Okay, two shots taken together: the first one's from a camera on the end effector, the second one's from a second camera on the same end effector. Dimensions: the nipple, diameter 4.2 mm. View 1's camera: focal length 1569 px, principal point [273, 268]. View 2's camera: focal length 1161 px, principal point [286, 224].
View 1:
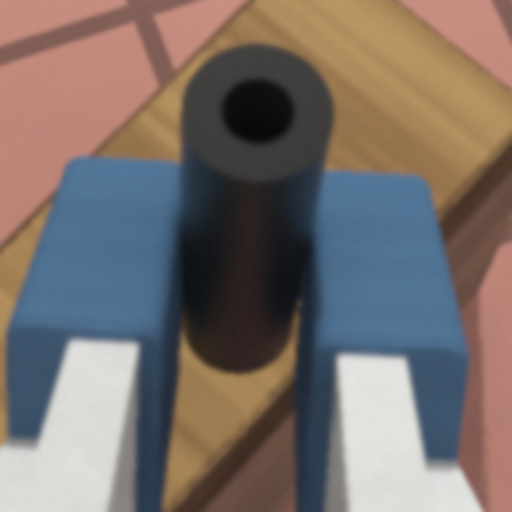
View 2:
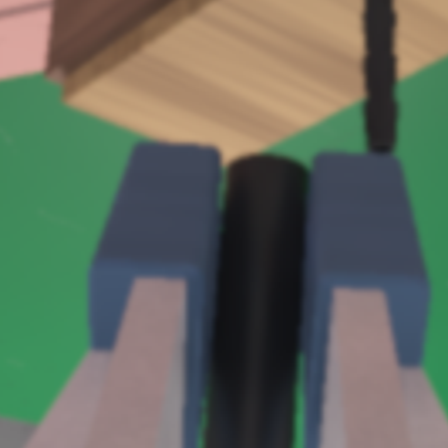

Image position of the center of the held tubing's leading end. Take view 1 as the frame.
[237, 322]

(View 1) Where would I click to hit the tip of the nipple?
[92, 343]

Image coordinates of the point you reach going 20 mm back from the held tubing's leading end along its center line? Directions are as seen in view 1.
[246, 230]

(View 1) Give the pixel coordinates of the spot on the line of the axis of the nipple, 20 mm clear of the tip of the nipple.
[66, 269]

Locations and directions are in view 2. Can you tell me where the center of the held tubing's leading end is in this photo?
[268, 169]

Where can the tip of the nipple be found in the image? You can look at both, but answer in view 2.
[381, 149]

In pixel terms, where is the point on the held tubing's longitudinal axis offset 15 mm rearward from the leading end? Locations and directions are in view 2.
[258, 300]

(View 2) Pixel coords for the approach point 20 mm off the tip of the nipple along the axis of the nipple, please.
[383, 324]

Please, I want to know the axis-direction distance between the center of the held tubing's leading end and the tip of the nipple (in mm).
1.9

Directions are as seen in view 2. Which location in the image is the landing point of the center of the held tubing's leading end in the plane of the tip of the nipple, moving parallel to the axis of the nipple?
[268, 153]

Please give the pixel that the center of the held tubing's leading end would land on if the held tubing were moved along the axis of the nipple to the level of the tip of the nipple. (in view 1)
[237, 328]

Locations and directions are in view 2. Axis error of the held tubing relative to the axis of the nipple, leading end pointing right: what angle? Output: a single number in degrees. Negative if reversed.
2.4

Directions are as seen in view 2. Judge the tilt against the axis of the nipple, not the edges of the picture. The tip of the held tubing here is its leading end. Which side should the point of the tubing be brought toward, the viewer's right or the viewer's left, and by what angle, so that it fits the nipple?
The viewer's left, 2.4°

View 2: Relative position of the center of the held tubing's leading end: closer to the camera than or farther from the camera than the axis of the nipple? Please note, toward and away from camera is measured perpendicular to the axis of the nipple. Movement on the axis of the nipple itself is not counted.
Farther

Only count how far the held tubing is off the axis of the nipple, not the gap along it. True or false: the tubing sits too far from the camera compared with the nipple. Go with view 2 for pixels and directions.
True

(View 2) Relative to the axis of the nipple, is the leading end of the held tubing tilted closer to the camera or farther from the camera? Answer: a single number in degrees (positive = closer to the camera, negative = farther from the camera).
3.0

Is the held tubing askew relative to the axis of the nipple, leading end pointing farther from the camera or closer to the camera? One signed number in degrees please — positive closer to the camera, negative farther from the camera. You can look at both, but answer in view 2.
3.0

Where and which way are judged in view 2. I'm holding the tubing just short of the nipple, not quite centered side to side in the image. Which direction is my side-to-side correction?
Rightward.

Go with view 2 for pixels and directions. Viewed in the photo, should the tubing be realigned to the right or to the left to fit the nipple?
Right
